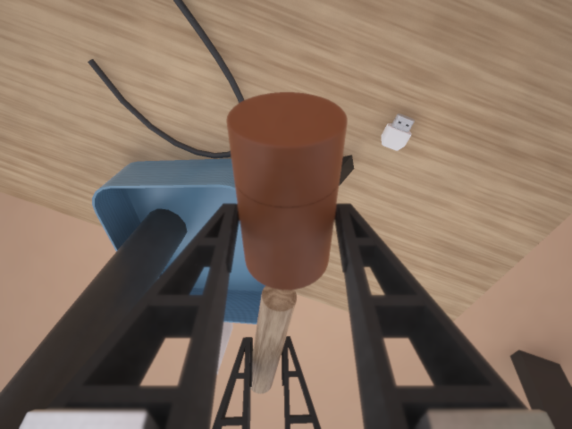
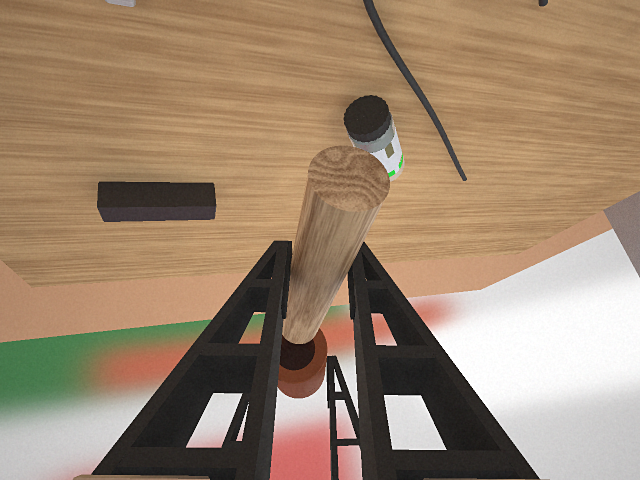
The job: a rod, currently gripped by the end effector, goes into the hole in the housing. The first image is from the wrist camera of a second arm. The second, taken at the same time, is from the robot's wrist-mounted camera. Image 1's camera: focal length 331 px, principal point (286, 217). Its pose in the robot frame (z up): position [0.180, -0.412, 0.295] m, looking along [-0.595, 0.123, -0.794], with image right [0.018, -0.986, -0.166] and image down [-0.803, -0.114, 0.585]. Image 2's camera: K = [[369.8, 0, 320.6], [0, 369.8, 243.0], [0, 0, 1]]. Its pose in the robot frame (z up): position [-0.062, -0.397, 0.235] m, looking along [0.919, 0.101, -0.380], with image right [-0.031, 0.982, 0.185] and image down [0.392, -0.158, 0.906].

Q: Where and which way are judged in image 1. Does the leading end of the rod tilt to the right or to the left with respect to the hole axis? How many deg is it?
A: 8.1 deg right
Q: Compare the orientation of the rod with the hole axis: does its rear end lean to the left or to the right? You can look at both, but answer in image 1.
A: left
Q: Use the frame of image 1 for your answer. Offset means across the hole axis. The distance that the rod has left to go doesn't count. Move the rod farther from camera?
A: No
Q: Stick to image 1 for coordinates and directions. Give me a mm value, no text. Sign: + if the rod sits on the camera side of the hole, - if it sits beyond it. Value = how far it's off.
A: -2.4
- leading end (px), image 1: (279, 295)
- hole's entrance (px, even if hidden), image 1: (286, 255)
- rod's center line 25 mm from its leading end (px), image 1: (272, 327)
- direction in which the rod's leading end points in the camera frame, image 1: [0.14, -0.73, -0.67]
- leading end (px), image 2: (299, 324)
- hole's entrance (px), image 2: (294, 348)
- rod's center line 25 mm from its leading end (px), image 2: (307, 301)
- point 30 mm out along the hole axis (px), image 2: (290, 328)
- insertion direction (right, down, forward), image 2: [-0.01, 0.49, 0.87]
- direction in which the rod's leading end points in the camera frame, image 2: [-0.15, 0.48, 0.86]
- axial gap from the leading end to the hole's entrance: 27.1 mm
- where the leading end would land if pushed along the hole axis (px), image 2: (301, 343)
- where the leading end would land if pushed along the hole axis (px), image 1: (278, 250)
